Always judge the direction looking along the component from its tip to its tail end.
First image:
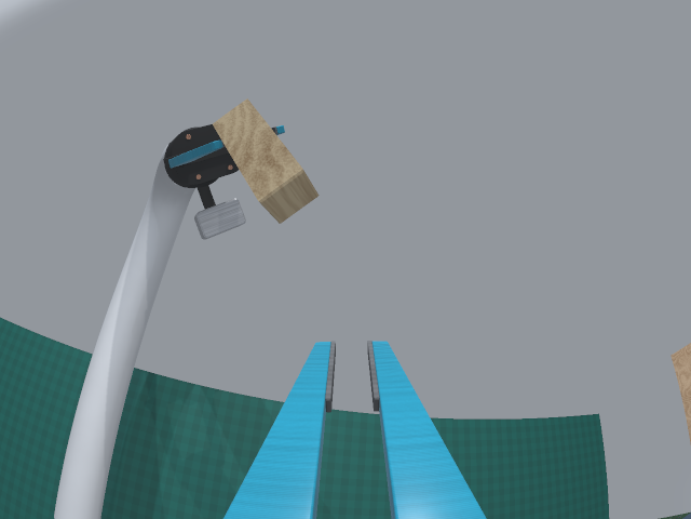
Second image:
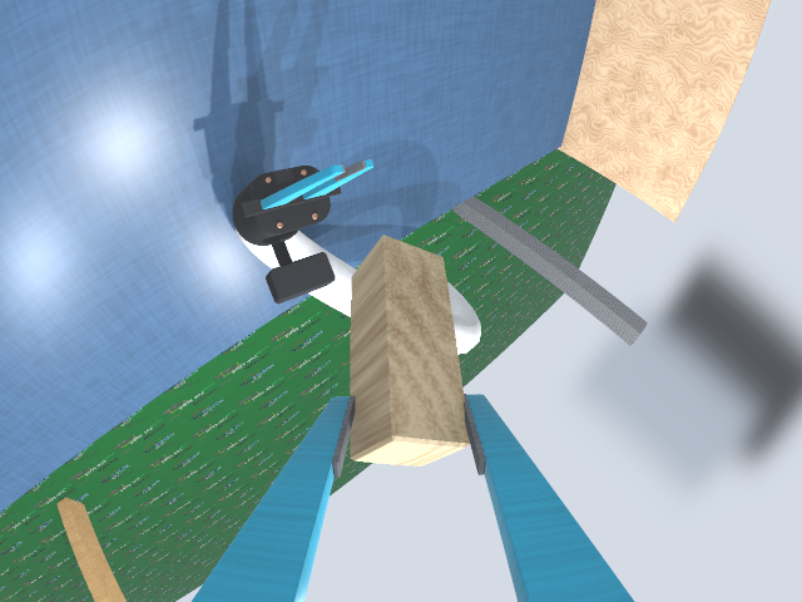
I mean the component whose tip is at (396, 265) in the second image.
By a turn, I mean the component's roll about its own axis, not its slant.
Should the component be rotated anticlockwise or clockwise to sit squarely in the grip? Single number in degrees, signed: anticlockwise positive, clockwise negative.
-32
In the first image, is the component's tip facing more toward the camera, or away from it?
toward
